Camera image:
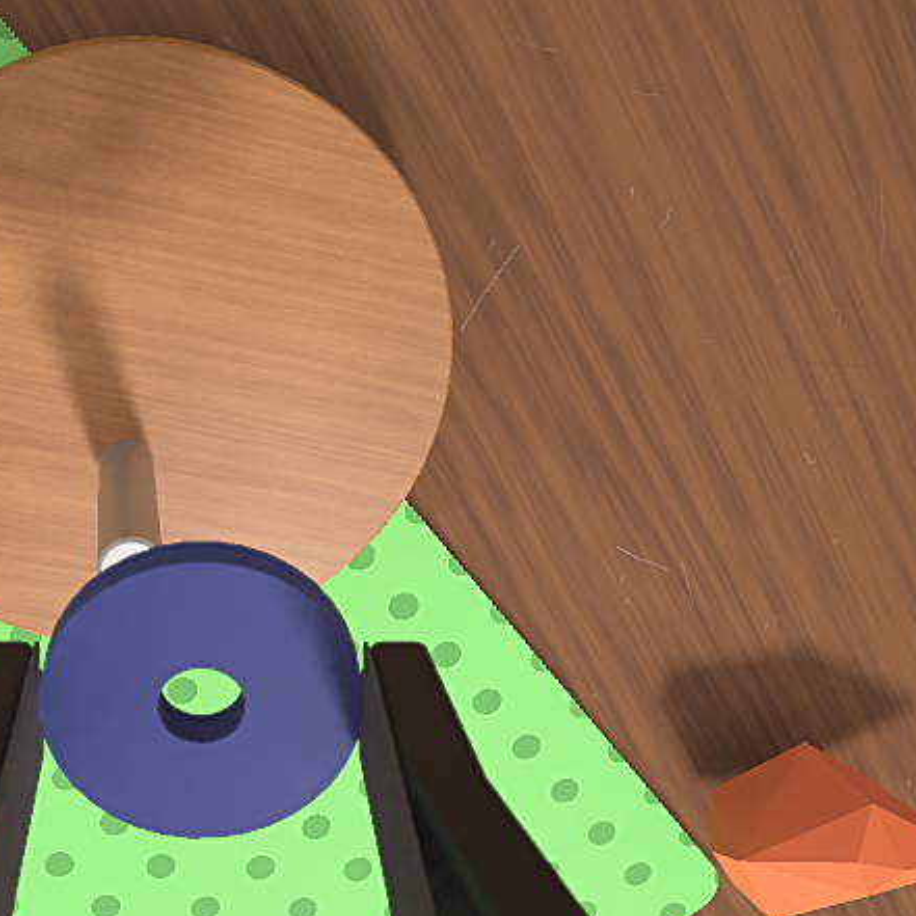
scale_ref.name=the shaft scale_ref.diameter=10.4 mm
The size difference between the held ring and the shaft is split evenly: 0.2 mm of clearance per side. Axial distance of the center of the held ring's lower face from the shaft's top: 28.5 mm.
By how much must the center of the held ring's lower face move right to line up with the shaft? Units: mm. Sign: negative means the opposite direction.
-8.5

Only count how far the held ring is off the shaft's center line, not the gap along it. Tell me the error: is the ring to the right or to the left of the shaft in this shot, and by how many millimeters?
To the right, 8.5 millimeters

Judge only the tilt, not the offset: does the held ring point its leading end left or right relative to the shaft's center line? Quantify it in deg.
5° right

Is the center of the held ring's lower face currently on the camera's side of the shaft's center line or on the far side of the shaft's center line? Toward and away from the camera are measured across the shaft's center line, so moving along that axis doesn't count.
Camera's side

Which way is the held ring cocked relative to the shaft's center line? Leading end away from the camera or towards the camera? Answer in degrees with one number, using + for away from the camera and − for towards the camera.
-1
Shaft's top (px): (130, 569)
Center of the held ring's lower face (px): (201, 678)
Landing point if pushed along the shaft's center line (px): (184, 559)
